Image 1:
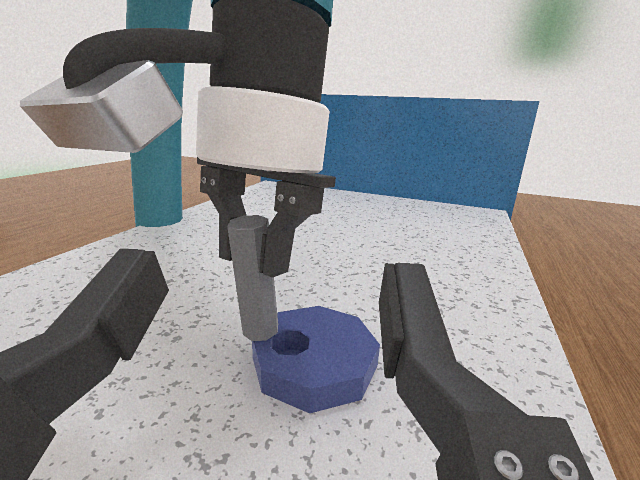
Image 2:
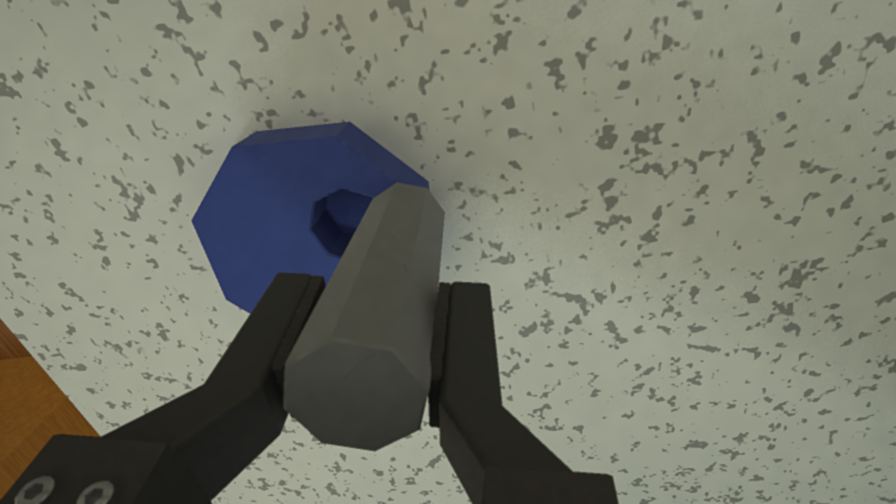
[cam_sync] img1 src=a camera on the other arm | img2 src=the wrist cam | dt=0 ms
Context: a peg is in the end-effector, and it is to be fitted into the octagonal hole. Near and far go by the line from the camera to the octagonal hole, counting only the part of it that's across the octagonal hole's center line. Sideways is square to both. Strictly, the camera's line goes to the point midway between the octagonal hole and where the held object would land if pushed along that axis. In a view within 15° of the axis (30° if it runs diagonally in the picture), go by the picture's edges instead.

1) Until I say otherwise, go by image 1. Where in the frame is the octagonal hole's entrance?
(290, 341)
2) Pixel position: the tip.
(261, 330)
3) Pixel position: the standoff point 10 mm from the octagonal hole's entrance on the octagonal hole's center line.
(290, 329)
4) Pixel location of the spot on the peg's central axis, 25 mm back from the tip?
(257, 300)
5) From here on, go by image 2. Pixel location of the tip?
(407, 218)
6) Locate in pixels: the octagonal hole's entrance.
(349, 227)
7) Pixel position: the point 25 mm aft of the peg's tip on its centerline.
(397, 251)
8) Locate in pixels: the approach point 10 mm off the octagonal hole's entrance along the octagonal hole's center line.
(342, 241)
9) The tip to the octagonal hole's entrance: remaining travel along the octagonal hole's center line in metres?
0.0044 m
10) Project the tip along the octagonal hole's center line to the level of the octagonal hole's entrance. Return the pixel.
(408, 213)
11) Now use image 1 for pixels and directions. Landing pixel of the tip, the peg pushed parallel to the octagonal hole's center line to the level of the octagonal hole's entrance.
(261, 335)
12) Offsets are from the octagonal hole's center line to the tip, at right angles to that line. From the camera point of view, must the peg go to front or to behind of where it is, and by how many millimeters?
To front, 8.5 mm
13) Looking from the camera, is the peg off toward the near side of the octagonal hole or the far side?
Far side
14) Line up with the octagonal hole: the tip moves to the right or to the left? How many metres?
0.0201 m right
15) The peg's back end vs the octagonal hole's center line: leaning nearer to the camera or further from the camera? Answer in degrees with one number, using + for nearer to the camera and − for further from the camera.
2.0
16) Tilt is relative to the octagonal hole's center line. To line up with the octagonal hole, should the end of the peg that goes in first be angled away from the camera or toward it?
toward
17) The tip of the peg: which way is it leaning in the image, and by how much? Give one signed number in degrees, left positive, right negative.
-4.2°
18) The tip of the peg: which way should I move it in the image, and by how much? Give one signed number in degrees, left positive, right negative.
4.2°
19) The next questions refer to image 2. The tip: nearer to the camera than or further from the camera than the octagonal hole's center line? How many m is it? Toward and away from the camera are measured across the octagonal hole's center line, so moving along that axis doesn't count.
0.0144 m nearer
